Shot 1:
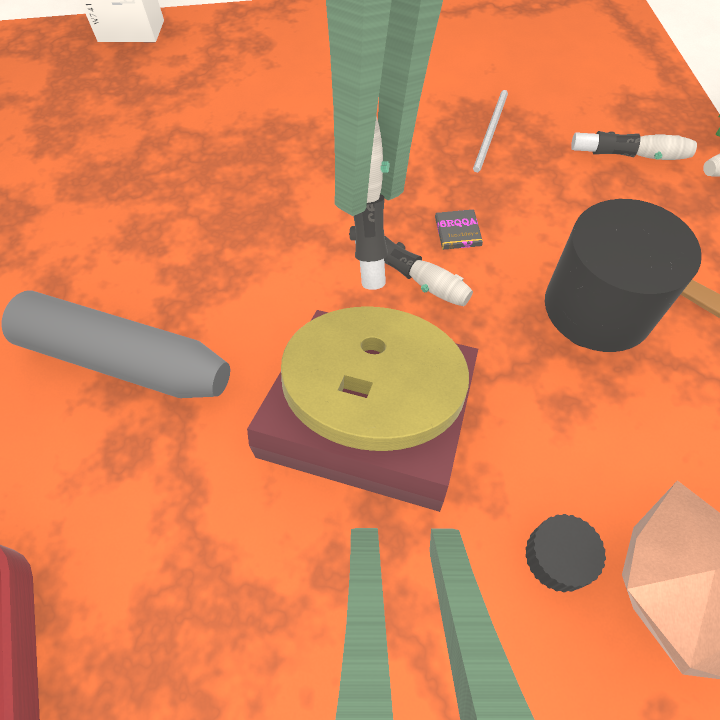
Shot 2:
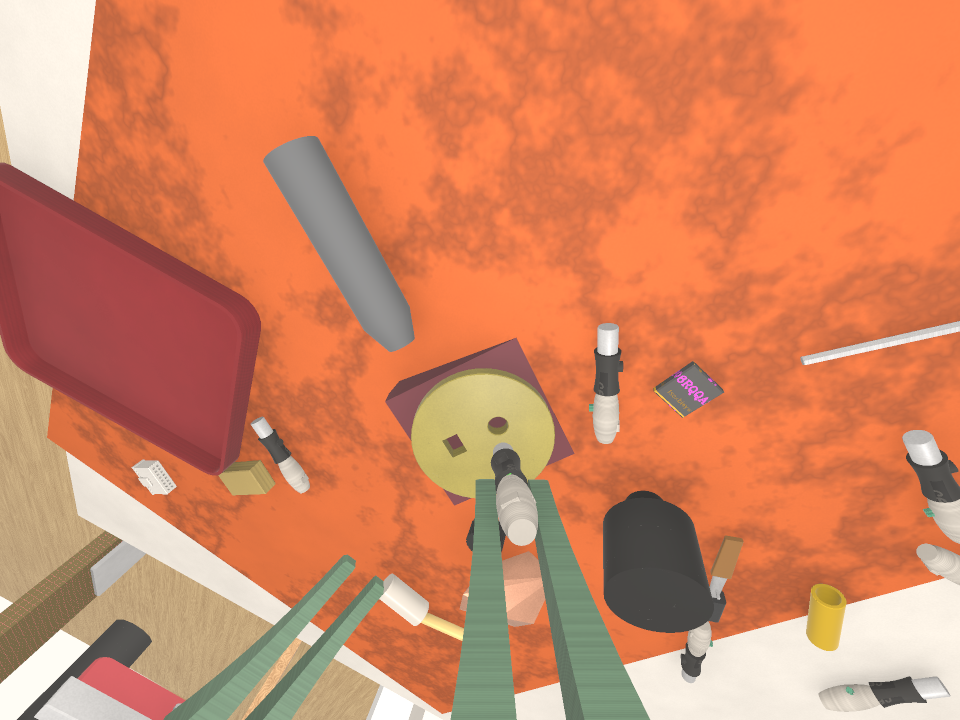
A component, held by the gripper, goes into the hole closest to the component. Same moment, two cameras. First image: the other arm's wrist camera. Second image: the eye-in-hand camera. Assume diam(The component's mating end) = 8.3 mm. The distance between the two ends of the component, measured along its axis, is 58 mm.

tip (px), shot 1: (373, 284)
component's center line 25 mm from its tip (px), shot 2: (509, 478)
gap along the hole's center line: 26.1 mm
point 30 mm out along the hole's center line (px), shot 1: (380, 279)
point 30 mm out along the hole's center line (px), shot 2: (502, 464)
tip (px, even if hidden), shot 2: (503, 452)

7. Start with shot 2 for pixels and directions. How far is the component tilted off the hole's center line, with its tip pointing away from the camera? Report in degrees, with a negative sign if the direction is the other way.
12
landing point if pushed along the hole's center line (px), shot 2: (499, 420)
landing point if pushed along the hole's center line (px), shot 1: (368, 340)
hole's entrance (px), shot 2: (498, 426)

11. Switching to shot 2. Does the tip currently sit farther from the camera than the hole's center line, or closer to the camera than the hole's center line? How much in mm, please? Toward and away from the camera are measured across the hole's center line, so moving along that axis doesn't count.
3.0 mm closer

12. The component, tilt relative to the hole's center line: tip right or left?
left

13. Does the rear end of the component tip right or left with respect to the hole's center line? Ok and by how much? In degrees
2° right
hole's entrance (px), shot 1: (373, 345)
